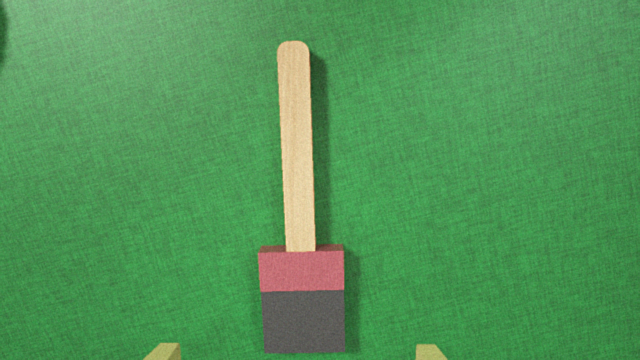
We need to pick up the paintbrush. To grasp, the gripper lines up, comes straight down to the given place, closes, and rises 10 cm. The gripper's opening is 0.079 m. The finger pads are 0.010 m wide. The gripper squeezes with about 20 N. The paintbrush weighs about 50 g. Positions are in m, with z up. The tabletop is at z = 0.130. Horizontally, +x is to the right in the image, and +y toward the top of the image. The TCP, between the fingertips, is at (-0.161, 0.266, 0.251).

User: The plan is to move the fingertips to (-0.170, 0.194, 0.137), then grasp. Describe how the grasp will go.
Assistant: It's held firmly, and lifts cleanly.

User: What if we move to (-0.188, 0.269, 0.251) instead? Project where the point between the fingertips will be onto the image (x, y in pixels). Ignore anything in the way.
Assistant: (218, 350)

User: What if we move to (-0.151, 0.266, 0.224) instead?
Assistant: (328, 315)

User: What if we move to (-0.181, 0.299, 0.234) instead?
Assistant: (247, 246)

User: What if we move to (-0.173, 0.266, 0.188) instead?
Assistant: (282, 275)

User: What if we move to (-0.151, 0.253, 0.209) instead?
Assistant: (327, 322)

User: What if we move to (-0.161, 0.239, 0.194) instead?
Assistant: (306, 331)
